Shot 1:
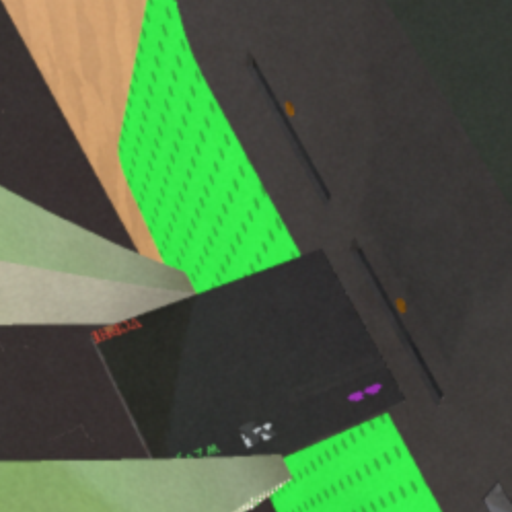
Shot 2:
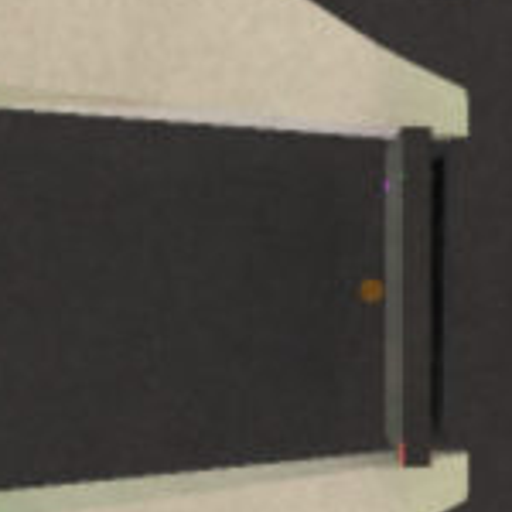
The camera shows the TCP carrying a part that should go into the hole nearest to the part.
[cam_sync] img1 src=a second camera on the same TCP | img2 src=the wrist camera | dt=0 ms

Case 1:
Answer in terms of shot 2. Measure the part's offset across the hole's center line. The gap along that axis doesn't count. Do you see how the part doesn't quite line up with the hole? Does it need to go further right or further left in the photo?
It needs to go further right.
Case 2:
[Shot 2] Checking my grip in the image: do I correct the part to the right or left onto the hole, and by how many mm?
Right, 2.9 mm
